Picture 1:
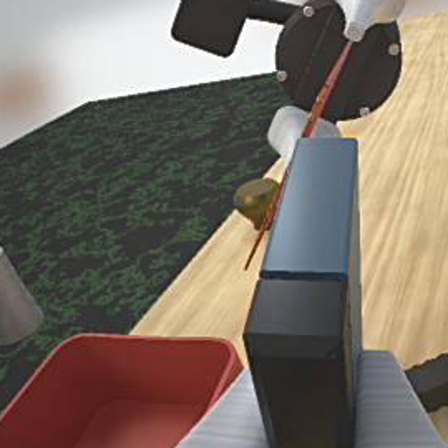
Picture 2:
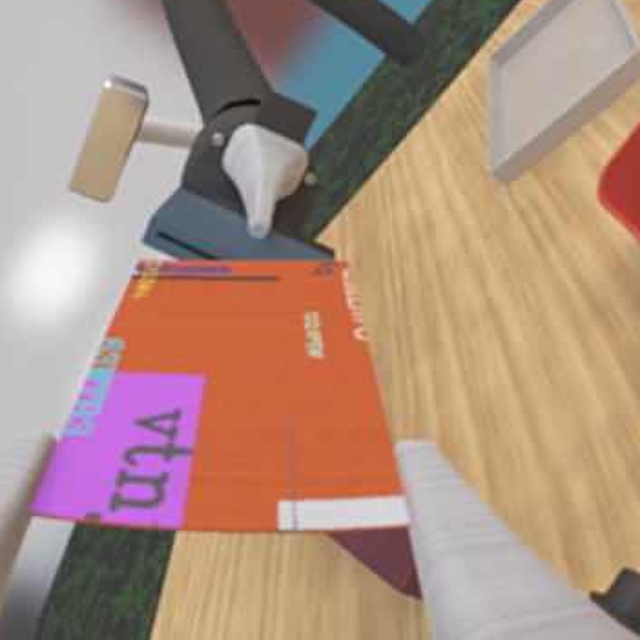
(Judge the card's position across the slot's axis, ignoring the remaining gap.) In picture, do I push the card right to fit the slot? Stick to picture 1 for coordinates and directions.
Yes
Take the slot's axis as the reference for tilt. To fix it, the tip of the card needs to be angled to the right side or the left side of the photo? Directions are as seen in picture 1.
It needs to be angled to the right side.
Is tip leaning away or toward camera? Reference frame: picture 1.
toward
